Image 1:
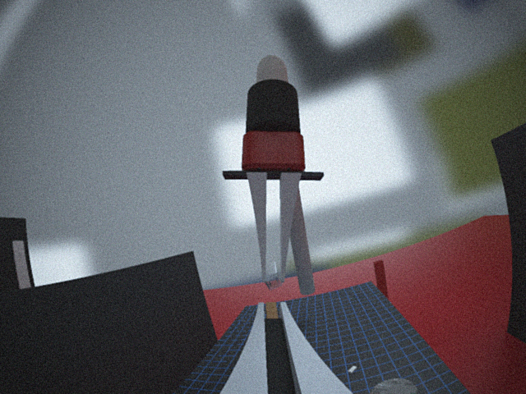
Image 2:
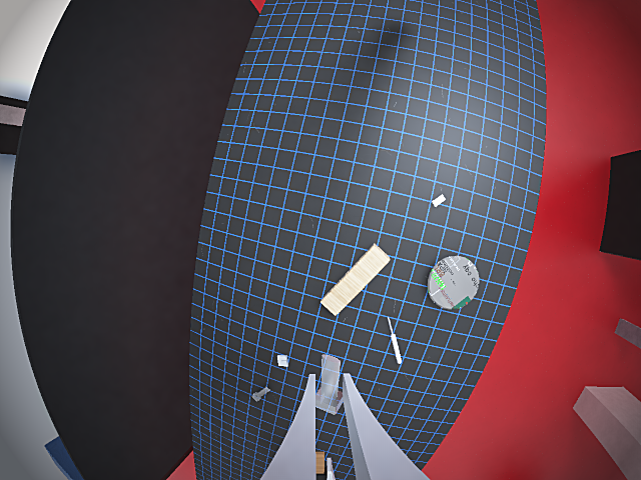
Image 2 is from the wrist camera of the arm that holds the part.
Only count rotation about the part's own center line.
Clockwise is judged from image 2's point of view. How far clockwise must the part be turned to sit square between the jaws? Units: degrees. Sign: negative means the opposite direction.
-28
